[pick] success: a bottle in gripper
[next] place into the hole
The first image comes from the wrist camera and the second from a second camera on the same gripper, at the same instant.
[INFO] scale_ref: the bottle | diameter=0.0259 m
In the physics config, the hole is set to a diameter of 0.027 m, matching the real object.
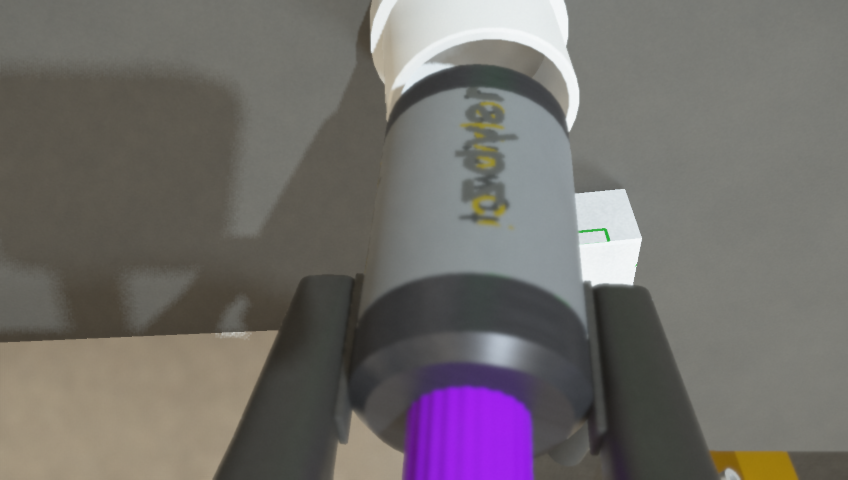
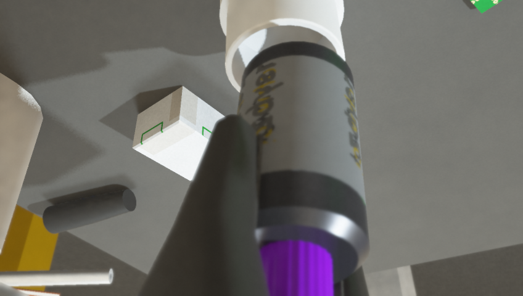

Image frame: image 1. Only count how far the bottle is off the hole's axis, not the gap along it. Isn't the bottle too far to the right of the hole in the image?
No
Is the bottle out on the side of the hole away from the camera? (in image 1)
No
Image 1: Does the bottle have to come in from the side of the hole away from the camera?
No
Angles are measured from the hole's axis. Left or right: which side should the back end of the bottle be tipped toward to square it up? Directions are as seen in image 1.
Right
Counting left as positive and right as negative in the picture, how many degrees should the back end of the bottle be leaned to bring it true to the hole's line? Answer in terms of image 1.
-7°
